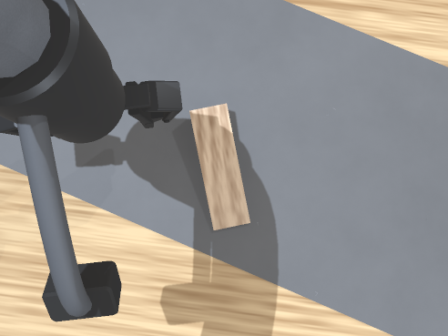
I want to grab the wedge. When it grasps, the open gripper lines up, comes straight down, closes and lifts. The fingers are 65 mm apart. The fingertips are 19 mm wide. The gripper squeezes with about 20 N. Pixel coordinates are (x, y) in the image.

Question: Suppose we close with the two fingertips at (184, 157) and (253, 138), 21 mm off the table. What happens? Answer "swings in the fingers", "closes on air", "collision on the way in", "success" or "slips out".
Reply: closes on air
